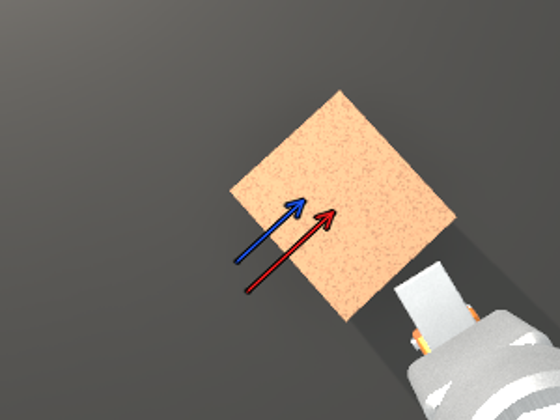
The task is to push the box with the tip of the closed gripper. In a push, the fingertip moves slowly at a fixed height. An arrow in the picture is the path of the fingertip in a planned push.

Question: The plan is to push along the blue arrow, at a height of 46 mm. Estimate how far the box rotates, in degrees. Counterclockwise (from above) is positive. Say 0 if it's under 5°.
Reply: -11
